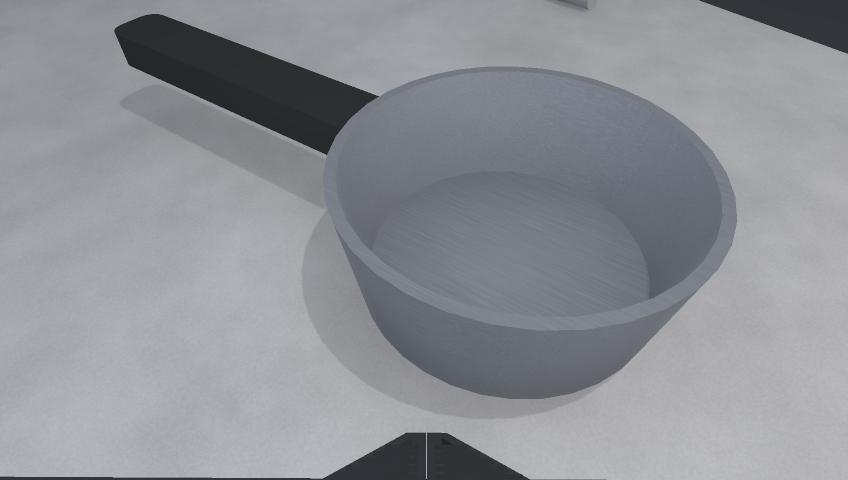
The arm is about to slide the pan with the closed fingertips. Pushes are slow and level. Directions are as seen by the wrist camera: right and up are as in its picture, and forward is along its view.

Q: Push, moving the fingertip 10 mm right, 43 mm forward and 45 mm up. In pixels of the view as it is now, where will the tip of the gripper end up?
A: [462, 228]

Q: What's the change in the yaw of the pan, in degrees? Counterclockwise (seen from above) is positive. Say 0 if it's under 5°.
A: 0

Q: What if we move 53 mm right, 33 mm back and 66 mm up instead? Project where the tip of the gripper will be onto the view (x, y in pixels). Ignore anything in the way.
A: [796, 74]

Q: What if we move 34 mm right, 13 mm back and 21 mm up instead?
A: [614, 354]

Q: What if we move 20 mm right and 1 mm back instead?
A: [522, 443]

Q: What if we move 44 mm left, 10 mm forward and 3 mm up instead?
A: [230, 411]

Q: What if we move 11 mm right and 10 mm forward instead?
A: [473, 425]
